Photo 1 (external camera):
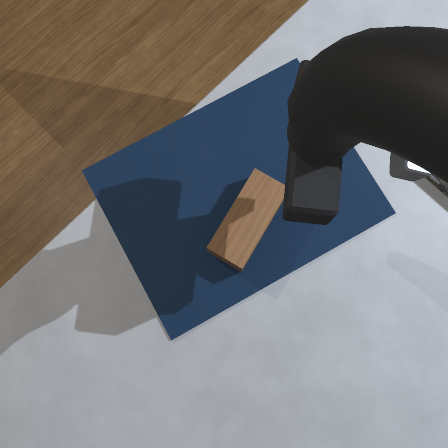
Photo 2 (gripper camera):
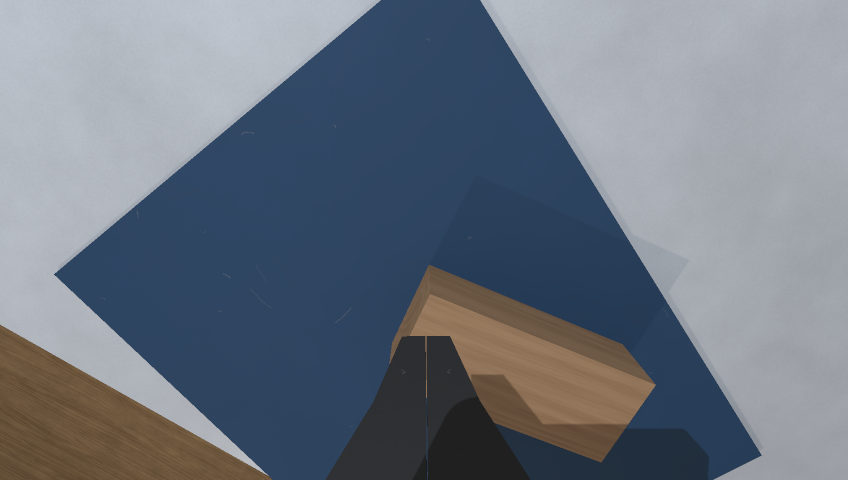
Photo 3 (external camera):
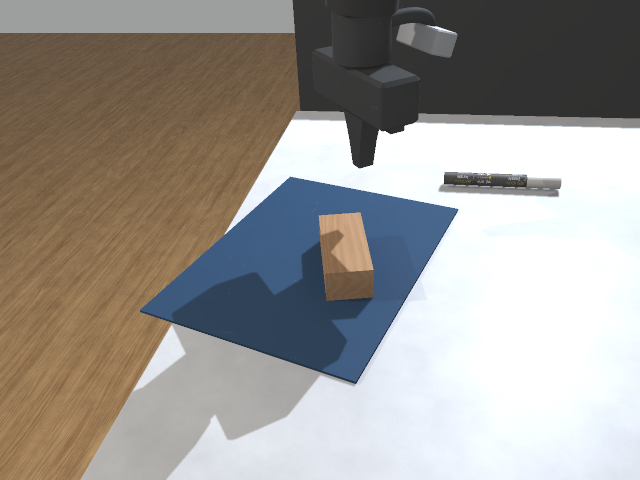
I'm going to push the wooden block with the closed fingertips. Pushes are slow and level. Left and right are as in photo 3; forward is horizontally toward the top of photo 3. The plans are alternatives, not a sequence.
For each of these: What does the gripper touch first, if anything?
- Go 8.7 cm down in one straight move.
The wooden block
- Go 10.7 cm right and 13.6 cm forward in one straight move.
Nothing
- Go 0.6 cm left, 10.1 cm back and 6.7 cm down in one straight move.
The wooden block
